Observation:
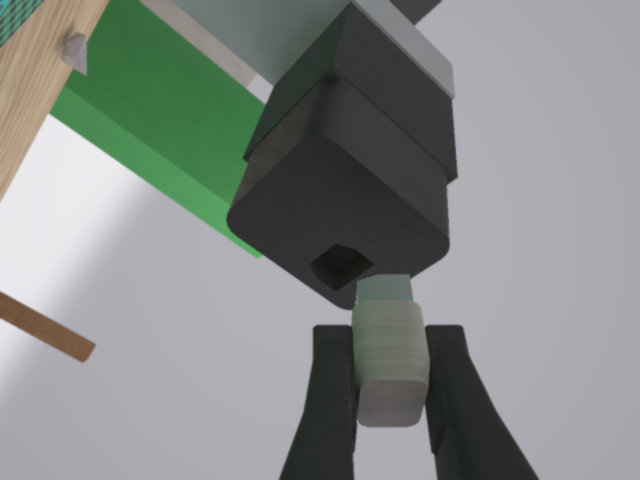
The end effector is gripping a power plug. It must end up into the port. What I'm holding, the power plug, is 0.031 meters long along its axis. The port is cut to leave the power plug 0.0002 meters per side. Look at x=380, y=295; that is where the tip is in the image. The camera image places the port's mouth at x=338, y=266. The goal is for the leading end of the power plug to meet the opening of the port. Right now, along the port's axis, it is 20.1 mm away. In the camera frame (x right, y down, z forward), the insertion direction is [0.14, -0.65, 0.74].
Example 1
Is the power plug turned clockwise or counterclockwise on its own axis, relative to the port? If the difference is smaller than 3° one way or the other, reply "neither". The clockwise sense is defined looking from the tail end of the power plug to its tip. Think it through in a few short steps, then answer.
Across its tip, its midline runs from x=355, y=295 to x=405, y=295
Matched to the port, that would run from x=362, y=285 to x=398, y=305
So it's rolled about 41° counterclockwise
Answer: Counterclockwise

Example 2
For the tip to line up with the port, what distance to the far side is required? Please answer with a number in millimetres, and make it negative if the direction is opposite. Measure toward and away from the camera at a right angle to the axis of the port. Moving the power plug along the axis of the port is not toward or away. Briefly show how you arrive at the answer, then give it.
Tip at x=380, y=295, port at x=338, y=266
Gap along the axis ≈ 20.1 mm
Pushed straight in, it lands at x=384, y=244
Its miss has a component of 27.0 px to the near side
Scale that way ≈ 2.49 px/mm
Offset = 27.0 / 2.49 = 10.8 mm
Answer: 10.8

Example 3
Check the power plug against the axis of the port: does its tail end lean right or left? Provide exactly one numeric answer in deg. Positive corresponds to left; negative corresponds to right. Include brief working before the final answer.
Tip at x=380, y=295
30 mm back along its center line: x=390, y=399
If it were straight, that would be at x=373, y=393
The difference has a component of 18.9 px right
At about 4.52 px/mm, that's 18.9 / 4.52 = 4.2 mm
Its tail end leans asin(4.2 / 30) = 8° that way, so its tip points left
Answer: -8

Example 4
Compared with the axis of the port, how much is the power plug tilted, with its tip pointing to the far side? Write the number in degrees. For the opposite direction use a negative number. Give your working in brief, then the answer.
If it were straight, the power plug would be seen about 47° from end-on
It's seen about 51° from end-on
Its tail end leans 51 - 47 = 4° to the far side, so its tip points to the near side
Answer: -4

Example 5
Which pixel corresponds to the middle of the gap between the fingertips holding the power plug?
x=385, y=340

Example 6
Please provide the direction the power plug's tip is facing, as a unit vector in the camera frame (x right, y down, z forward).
[0.00, -0.71, 0.70]

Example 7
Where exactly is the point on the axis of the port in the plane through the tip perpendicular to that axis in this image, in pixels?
x=330, y=316
